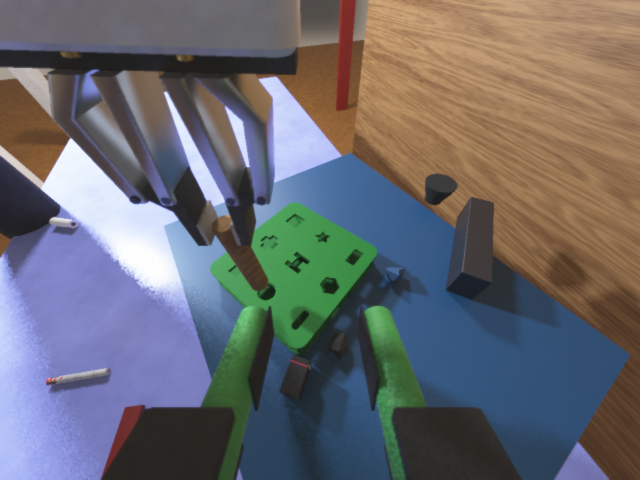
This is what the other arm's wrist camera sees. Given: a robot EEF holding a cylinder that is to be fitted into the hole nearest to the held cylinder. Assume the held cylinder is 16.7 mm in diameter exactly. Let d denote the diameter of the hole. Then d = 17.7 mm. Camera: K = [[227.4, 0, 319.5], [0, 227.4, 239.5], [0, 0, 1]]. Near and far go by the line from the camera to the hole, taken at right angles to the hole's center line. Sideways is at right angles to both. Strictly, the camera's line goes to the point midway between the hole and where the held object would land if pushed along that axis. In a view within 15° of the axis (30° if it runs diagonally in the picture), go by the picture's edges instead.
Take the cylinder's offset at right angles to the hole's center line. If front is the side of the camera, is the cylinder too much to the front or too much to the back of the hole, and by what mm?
Too much to the front, 2 mm.
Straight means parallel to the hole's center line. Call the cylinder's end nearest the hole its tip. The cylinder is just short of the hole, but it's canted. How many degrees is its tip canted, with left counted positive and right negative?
-3.4°
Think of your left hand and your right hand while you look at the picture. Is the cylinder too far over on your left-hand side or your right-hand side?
It's too far over on the left-hand side.
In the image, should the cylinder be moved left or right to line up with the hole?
Right
